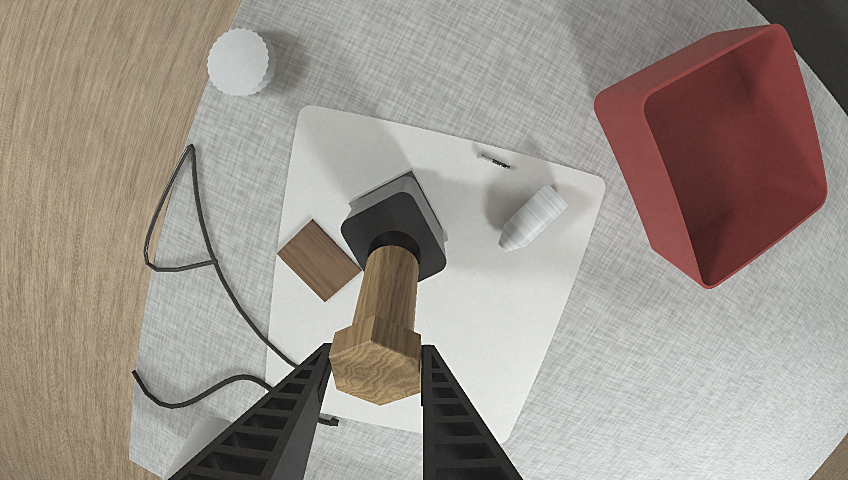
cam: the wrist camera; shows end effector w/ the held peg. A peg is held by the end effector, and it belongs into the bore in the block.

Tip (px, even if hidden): [392, 265]
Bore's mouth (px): [394, 256]
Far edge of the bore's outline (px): [389, 280]
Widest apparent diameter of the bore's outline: 53 px
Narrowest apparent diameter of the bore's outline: 50 px
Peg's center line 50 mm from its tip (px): [383, 325]
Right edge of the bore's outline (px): [420, 261]
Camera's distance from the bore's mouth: 25.9 cm
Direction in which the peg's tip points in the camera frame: [0.03, -0.53, 0.85]
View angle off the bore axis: 20 degrees
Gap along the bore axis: 9.3 mm
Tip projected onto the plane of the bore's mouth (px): [393, 259]
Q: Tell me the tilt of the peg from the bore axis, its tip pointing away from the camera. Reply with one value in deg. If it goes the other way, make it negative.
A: -14
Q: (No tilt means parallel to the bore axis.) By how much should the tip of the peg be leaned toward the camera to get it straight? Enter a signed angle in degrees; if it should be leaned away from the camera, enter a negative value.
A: -14°
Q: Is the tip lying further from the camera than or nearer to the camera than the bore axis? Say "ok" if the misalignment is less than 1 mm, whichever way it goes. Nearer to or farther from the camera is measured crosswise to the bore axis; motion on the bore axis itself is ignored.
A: Further
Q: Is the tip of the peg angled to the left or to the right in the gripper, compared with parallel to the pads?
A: Right
